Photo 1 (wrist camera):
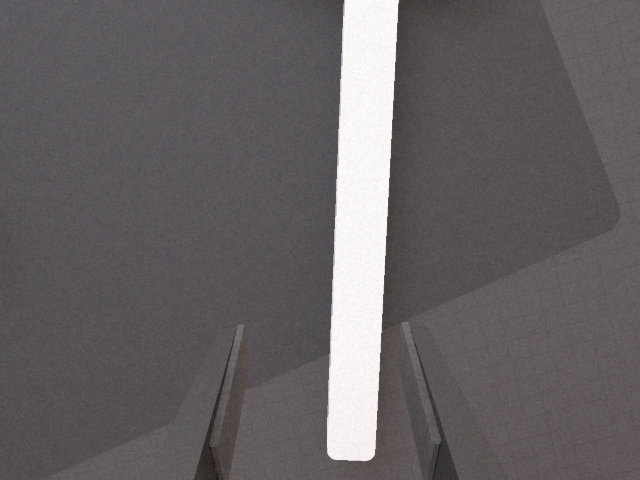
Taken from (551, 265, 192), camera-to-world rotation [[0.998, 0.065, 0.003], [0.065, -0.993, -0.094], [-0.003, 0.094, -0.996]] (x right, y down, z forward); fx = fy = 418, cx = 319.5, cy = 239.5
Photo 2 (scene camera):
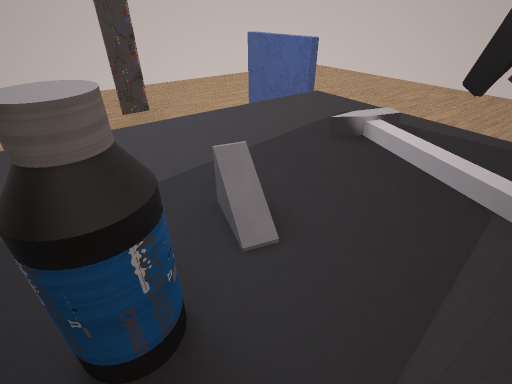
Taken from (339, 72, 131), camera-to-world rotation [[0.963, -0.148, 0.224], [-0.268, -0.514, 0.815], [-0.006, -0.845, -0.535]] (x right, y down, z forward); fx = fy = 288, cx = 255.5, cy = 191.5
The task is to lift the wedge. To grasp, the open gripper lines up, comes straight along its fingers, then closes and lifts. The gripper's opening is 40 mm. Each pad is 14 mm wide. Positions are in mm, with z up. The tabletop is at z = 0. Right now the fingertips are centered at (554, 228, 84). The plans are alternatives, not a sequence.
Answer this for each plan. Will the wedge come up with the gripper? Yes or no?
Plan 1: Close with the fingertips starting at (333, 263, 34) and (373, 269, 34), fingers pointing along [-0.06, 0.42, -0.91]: No
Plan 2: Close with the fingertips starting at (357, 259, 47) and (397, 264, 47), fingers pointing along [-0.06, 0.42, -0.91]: No
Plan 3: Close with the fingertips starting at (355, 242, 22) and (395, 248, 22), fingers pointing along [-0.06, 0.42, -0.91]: Yes
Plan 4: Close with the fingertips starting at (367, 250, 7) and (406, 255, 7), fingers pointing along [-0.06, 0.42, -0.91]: No
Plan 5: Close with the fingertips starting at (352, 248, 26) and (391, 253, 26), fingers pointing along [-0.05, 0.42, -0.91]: Yes
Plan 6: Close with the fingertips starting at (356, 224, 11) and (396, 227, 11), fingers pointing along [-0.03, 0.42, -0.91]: Yes
